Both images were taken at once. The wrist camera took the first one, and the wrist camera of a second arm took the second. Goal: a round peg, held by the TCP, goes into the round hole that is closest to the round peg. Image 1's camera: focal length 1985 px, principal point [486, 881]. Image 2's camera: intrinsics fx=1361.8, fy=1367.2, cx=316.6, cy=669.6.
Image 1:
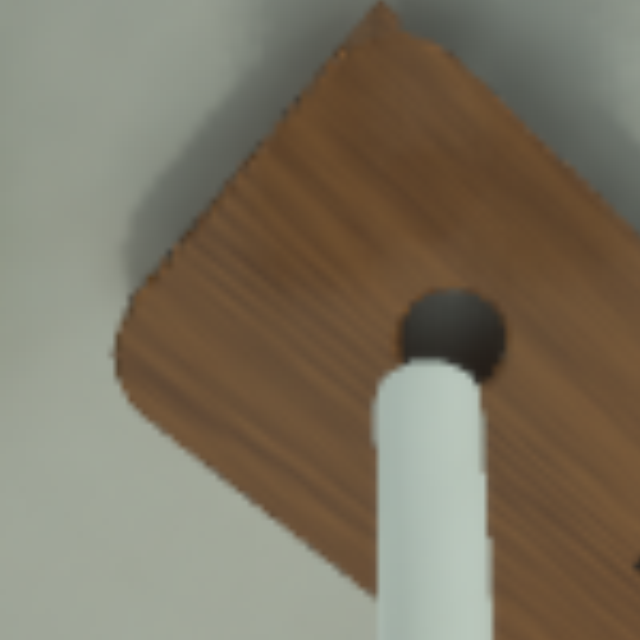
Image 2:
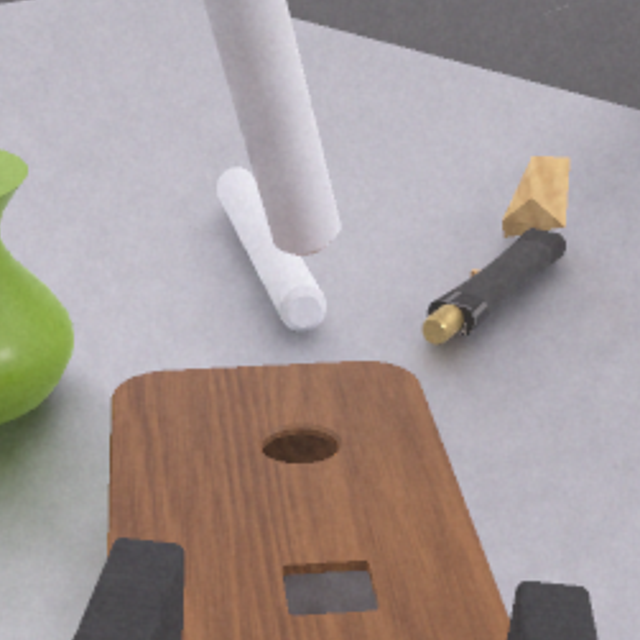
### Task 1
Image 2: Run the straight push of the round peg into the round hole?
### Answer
No. Tilt the round peg's rear end 13 deg right and 14 deg away from the camera, pivoting on its tip. Move the round peg 2 mm left and 7 mm towards the camera. Then guide it straight in.
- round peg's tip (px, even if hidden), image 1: [428, 391]
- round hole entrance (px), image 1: [452, 344]
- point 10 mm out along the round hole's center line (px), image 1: [456, 378]
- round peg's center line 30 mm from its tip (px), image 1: [434, 614]
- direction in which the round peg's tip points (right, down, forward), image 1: [-0.04, -0.81, 0.58]
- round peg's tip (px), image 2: [309, 241]
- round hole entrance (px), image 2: [300, 443]
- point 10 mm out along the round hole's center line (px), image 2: [299, 384]
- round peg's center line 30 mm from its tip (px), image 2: [257, 49]
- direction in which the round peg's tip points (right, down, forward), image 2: [0.22, 0.61, 0.76]
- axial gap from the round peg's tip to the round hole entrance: 30 mm
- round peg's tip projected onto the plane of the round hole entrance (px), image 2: [310, 422]
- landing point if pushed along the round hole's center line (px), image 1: [420, 288]
